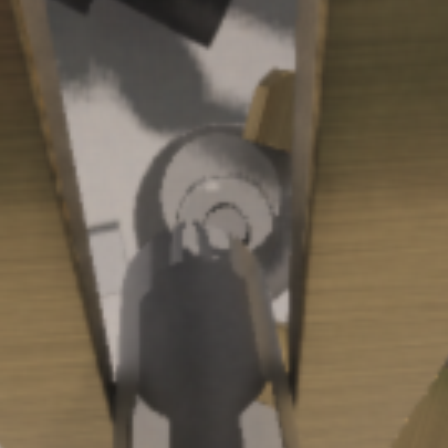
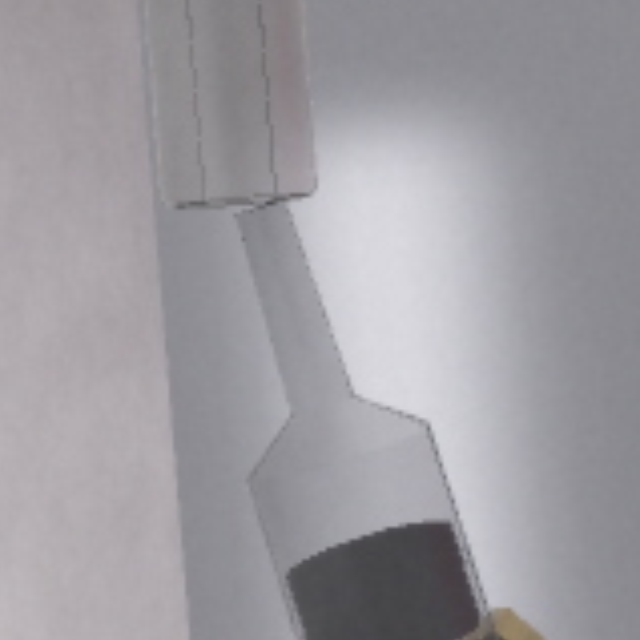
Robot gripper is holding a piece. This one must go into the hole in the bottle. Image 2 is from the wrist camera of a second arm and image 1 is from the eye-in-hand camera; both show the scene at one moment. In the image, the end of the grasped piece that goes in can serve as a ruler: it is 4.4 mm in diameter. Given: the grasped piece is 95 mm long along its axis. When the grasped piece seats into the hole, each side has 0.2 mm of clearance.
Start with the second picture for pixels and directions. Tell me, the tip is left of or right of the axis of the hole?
Right
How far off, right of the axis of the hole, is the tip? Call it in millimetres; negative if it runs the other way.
1.3
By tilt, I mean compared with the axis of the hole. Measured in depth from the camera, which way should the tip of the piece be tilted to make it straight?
Toward the camera
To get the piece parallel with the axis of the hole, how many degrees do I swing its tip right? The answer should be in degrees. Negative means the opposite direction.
12.9
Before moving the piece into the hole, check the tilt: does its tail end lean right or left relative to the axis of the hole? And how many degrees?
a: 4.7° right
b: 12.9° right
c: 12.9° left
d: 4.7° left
b
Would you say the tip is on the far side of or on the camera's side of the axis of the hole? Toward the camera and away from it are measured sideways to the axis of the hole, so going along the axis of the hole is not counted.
Far side
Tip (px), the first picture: [190, 238]
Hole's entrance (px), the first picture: [226, 233]
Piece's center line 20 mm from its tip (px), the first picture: [196, 314]
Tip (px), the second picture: [260, 206]
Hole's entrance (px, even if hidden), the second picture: [240, 200]
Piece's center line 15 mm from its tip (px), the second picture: [329, 426]
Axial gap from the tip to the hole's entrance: 0.7 mm
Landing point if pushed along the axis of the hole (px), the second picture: [259, 196]
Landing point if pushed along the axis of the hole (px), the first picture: [190, 237]
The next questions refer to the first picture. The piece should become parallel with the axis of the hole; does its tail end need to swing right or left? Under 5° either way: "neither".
neither
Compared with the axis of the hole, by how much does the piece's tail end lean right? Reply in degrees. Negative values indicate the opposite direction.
2.1
